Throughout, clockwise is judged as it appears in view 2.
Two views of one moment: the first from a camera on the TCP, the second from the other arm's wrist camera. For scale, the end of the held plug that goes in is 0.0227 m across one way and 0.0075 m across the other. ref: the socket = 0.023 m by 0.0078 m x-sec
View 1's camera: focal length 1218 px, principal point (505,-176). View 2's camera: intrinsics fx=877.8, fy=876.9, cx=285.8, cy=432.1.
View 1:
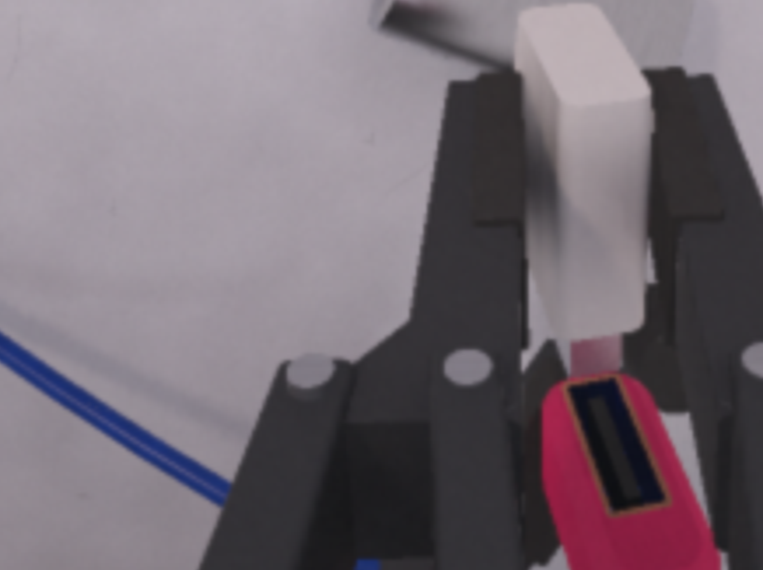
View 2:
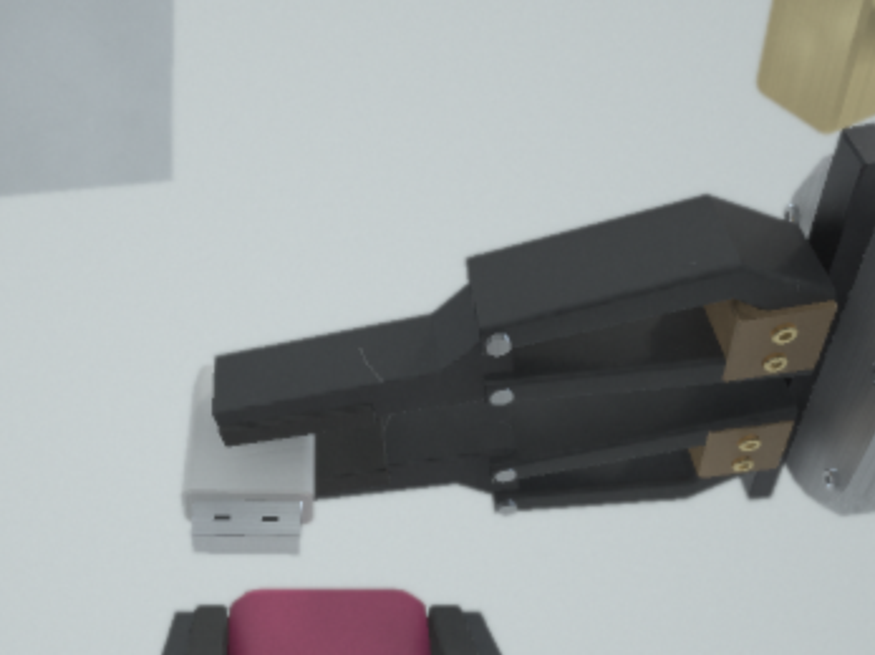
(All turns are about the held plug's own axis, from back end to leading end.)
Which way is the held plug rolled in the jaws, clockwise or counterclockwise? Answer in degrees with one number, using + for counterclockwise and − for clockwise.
-13.1
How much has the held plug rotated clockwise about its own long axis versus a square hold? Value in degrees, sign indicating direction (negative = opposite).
13.1
